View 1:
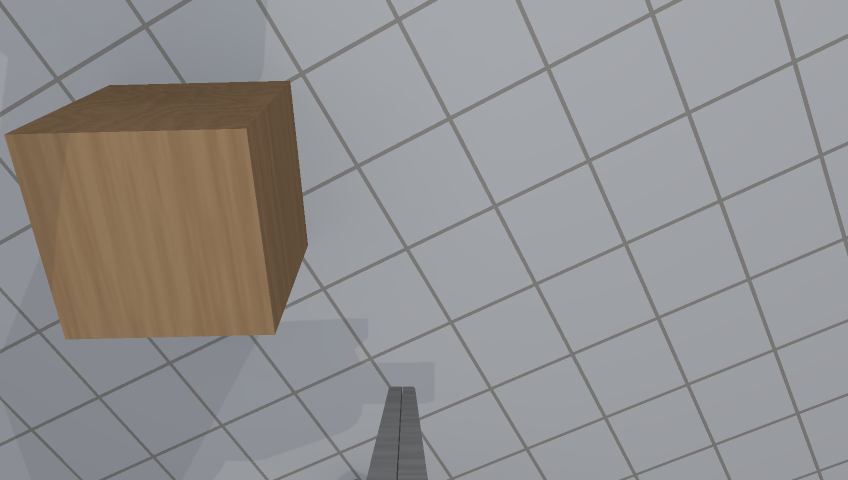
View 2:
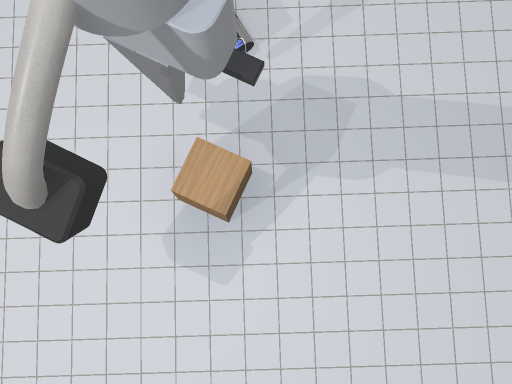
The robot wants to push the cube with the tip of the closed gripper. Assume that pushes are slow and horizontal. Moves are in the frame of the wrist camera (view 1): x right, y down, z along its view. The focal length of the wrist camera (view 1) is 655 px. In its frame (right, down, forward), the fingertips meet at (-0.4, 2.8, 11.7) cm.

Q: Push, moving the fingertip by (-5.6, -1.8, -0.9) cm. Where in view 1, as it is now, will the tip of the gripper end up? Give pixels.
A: (64, 294)

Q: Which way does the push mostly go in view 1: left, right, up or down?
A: left

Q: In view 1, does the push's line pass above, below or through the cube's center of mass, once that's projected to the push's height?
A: Below it

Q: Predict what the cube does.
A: It slides, and turns clockwise by about 15° (seen from above).
